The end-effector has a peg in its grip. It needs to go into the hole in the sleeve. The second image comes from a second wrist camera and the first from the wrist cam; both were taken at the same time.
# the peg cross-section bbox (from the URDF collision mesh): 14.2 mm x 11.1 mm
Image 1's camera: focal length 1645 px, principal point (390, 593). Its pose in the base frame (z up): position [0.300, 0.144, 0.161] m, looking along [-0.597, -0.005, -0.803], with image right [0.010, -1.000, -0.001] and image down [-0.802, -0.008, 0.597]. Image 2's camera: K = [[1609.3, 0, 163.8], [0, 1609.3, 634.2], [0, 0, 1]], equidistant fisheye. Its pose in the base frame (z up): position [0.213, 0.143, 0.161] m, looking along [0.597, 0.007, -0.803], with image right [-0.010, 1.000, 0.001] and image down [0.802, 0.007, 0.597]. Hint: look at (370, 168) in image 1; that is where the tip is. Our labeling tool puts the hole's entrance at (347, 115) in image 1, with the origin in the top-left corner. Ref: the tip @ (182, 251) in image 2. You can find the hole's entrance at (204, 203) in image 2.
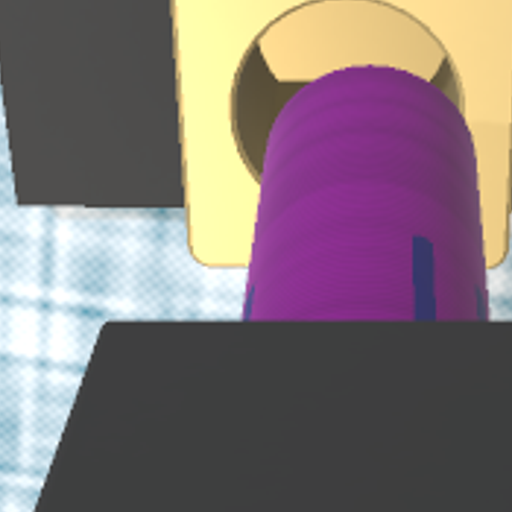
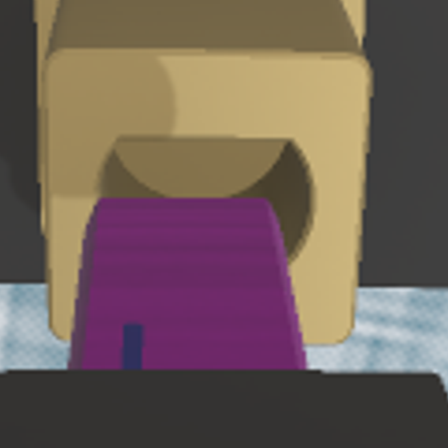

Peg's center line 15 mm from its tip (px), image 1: (367, 276)
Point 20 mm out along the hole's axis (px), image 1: (340, 232)
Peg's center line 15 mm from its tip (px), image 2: (186, 336)
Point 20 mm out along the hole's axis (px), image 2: (211, 315)
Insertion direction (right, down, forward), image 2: [0.00, -0.60, 0.80]
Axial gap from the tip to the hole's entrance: 9.6 mm
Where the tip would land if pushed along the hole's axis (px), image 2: (181, 202)
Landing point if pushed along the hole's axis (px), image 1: (372, 116)
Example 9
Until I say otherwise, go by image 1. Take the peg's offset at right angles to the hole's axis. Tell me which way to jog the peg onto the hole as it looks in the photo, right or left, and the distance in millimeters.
Left, 1.8 millimeters
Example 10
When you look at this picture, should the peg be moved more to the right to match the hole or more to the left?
left
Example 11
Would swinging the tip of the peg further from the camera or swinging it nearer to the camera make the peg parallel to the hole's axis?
Further
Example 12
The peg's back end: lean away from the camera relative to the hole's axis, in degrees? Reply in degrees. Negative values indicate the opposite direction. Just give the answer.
3
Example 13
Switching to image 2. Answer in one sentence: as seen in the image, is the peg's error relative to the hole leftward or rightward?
Its error is leftward.
